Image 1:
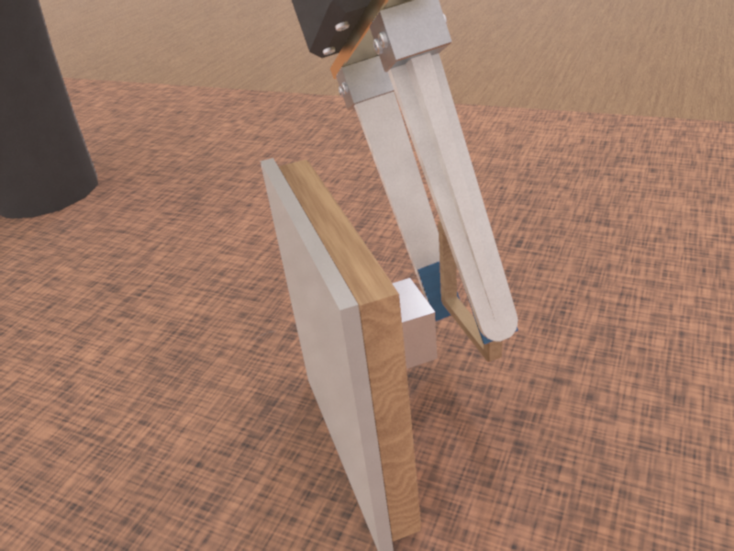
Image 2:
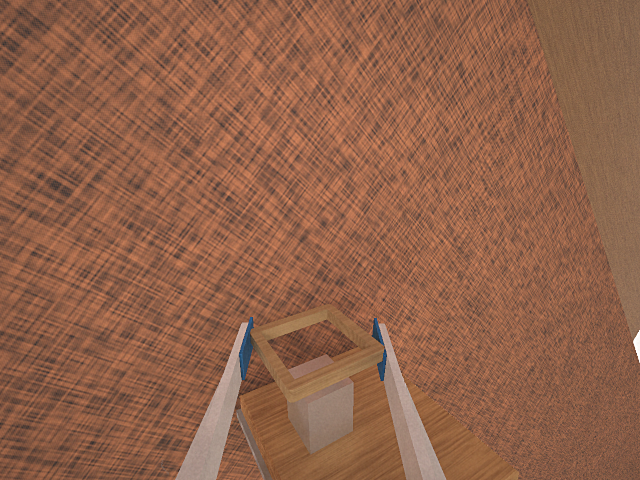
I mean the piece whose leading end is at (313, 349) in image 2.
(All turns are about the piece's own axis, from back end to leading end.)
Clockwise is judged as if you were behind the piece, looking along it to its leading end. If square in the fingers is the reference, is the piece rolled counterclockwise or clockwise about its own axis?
Counterclockwise
